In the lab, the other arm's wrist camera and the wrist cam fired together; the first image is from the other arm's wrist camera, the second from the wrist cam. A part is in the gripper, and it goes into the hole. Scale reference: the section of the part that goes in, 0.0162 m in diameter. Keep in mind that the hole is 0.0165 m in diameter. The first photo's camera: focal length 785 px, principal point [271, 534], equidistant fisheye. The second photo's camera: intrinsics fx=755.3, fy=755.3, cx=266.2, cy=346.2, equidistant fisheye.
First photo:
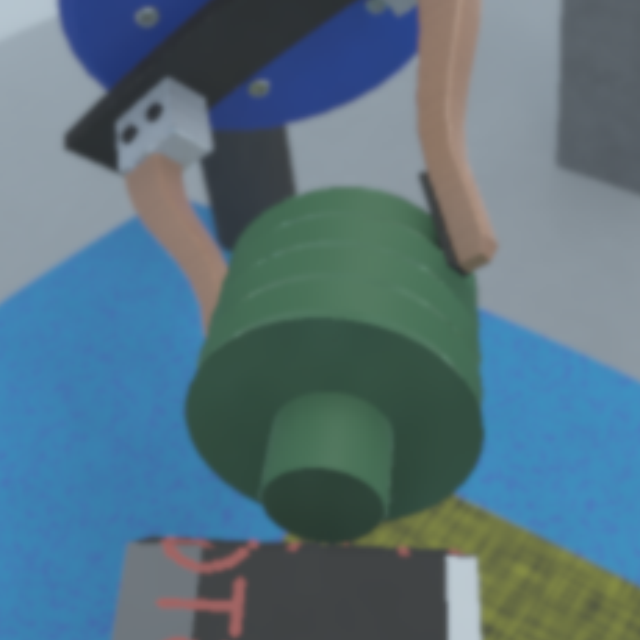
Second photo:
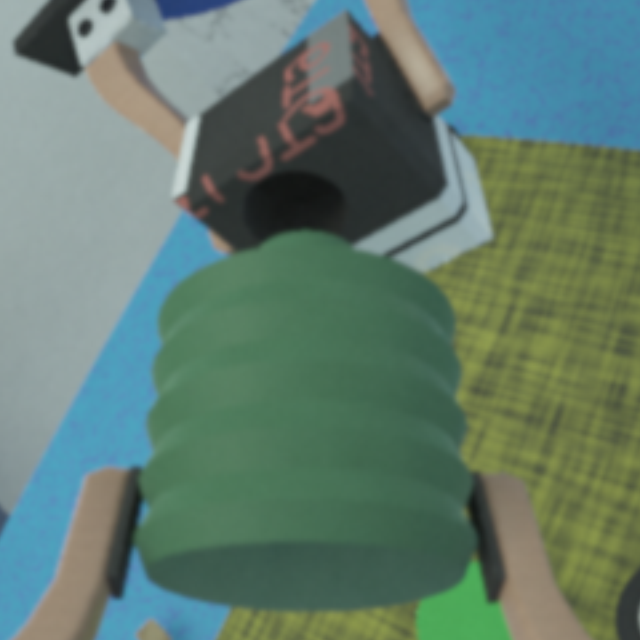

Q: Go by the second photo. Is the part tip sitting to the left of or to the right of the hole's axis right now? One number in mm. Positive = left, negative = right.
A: -1.8

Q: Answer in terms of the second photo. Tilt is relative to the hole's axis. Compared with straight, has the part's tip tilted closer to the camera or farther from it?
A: Closer to the camera.

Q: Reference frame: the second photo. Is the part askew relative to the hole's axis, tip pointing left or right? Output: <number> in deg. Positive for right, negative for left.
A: -0.7
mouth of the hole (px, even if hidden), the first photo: [330, 588]
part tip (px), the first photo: [322, 507]
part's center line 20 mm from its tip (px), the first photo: [338, 393]
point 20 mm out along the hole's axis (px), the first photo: [335, 445]
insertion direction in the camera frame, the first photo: [-0.07, 0.88, -0.47]
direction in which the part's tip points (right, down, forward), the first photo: [-0.15, 0.81, -0.56]
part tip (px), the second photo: [306, 265]
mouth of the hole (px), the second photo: [295, 212]
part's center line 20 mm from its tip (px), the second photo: [306, 390]
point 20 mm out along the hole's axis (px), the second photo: [292, 310]
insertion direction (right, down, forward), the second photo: [0.04, -0.78, 0.62]
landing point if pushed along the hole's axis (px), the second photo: [306, 212]
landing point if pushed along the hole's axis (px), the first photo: [318, 592]
